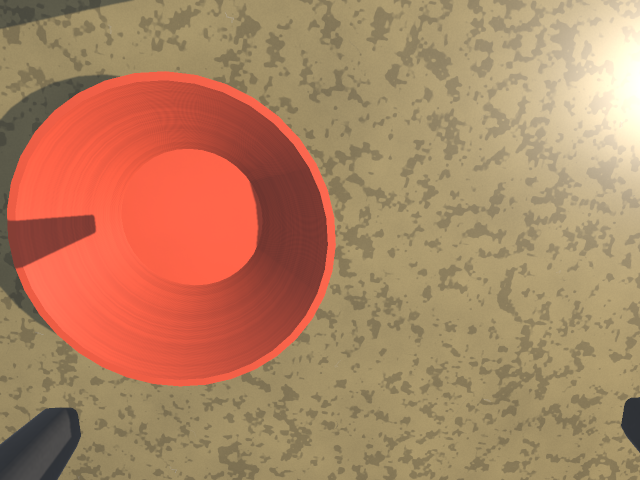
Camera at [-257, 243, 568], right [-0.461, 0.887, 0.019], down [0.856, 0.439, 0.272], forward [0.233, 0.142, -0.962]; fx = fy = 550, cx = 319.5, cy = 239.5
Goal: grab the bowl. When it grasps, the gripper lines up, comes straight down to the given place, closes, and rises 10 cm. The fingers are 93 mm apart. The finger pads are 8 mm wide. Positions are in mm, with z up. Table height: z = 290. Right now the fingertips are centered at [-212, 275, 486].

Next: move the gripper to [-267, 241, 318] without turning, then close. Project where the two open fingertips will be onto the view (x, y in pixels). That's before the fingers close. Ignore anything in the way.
[206, 61] and [422, 59]

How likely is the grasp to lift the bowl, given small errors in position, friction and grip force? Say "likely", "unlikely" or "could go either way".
unlikely
